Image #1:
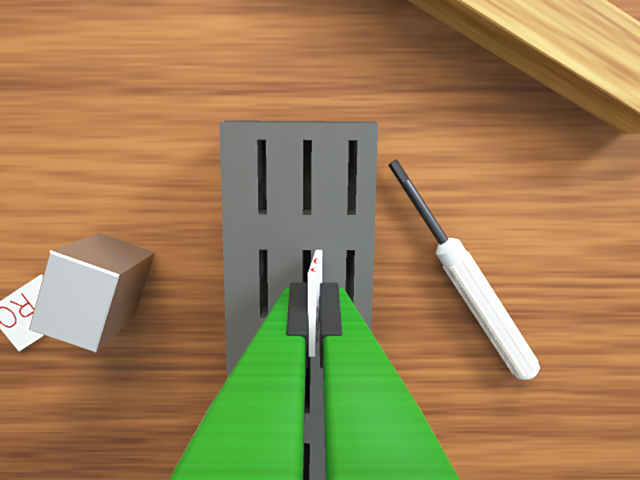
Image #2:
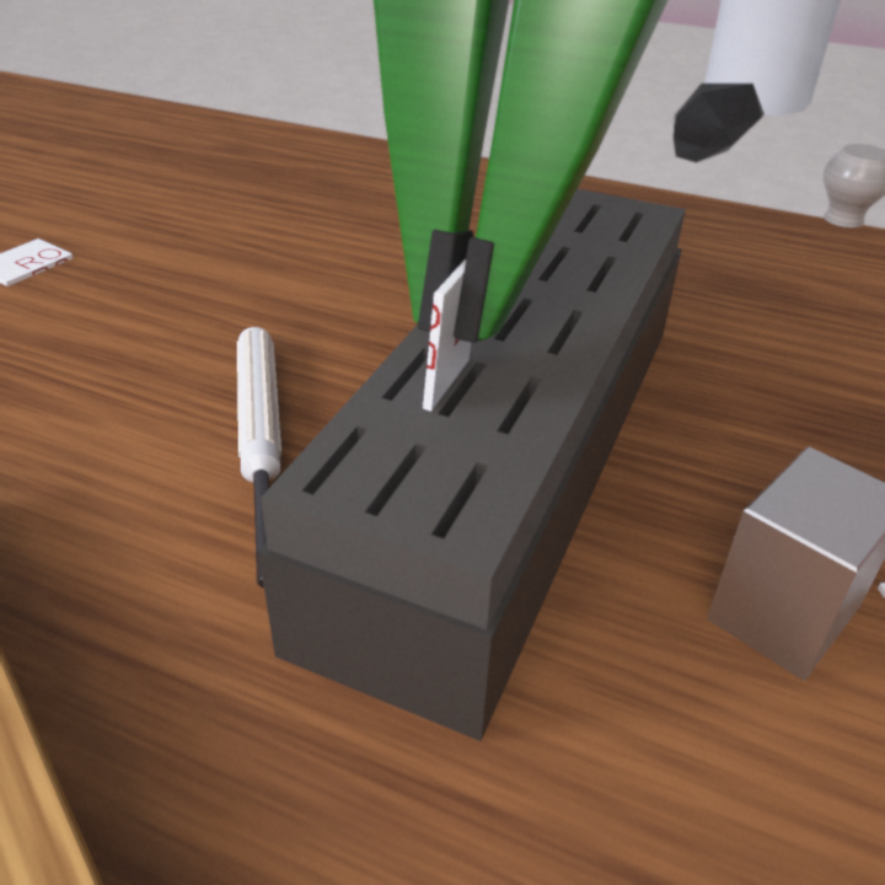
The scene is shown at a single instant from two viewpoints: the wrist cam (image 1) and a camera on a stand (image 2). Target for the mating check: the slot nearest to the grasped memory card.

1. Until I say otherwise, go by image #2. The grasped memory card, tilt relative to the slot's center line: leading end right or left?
Left
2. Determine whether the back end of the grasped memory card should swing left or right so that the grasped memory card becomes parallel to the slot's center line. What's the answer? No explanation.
Left
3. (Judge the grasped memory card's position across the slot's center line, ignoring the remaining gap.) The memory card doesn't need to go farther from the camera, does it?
No, it doesn't.
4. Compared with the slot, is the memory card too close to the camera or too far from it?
Too far
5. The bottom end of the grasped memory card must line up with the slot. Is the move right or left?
Right
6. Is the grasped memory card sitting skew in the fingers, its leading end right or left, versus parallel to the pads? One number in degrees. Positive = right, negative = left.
-4
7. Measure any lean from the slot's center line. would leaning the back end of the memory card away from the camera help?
yes
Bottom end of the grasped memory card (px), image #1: (319, 284)
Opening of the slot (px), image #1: (306, 284)
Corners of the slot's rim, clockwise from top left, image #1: (302, 249), (311, 249), (310, 318), (302, 318)
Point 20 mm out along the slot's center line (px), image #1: (305, 303)
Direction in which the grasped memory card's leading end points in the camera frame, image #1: [0.07, -0.18, 0.98]
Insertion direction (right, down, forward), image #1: [0.00, -0.18, 0.98]
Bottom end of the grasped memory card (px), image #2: (446, 383)
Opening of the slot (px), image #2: (463, 388)
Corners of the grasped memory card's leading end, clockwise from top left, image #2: (461, 358), (468, 360), (430, 411), (422, 408)
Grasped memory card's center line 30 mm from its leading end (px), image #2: (459, 278)
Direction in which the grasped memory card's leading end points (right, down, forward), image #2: [-0.09, 0.76, 0.64]
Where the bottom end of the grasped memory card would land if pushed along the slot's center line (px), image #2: (446, 384)
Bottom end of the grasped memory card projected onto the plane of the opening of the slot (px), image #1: (319, 283)
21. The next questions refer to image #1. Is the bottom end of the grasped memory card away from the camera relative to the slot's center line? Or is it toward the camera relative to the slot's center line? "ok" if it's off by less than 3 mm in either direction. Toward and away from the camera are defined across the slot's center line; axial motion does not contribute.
ok
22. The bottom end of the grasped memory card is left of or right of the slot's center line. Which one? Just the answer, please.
Right
